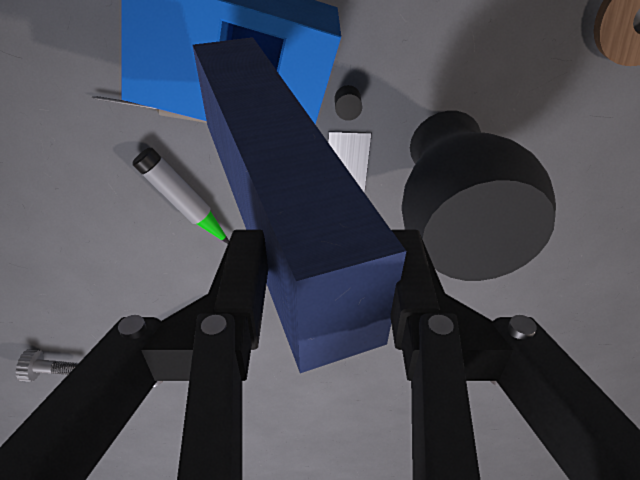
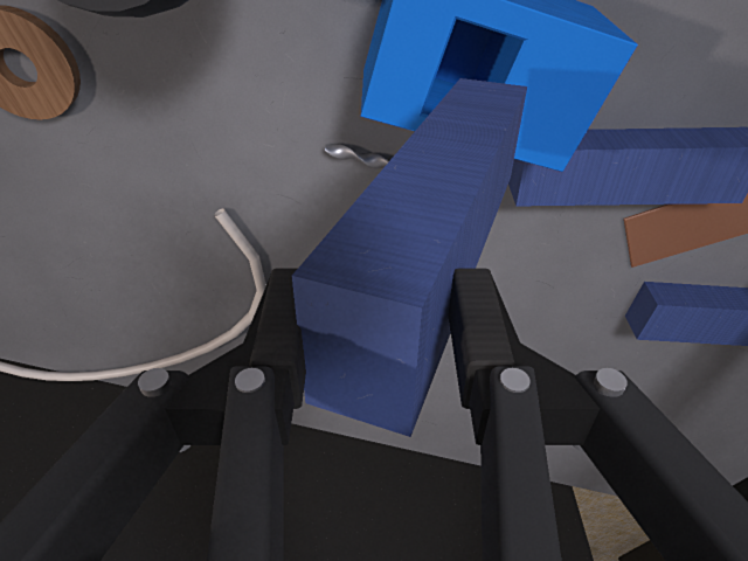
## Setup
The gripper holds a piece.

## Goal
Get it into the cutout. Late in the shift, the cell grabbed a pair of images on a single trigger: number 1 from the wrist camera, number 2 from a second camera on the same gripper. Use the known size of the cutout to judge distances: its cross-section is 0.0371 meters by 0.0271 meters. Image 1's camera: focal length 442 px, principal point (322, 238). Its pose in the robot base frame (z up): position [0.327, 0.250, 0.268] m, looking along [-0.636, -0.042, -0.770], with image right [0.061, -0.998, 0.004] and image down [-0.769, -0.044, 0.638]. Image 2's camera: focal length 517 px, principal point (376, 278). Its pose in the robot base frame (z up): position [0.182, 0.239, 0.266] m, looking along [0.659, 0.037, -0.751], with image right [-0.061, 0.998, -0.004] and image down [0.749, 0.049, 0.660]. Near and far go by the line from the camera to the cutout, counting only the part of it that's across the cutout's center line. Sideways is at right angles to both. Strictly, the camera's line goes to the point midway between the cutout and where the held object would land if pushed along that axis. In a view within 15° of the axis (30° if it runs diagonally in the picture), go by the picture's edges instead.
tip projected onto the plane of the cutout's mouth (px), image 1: (239, 58)
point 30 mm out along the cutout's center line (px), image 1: (236, 98)
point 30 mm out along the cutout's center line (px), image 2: (482, 111)
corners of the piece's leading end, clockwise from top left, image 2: (460, 78), (527, 86), (510, 177), (450, 167)
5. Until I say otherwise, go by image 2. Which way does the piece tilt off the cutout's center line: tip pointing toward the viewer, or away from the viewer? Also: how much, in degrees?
13° away
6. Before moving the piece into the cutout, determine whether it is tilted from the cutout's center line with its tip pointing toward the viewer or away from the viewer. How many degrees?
13° away
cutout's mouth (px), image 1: (245, 72)
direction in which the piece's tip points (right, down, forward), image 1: [-0.35, -0.65, 0.67]
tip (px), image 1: (228, 83)
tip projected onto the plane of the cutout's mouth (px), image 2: (474, 95)
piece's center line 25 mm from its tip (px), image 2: (471, 157)
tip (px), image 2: (486, 129)
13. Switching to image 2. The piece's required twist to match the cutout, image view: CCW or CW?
CW
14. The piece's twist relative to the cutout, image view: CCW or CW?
CCW
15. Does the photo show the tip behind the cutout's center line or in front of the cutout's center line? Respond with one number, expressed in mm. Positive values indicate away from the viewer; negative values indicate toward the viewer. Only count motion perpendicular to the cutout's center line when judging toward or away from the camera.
7
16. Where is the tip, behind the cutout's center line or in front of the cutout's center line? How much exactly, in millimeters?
7 mm behind
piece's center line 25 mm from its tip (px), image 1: (243, 112)
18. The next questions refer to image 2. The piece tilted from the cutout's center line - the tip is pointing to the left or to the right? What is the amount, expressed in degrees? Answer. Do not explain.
17° right
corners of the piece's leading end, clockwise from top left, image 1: (192, 44), (252, 37), (260, 116), (207, 125)
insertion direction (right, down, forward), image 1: [0.00, -0.64, 0.77]
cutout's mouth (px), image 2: (471, 79)
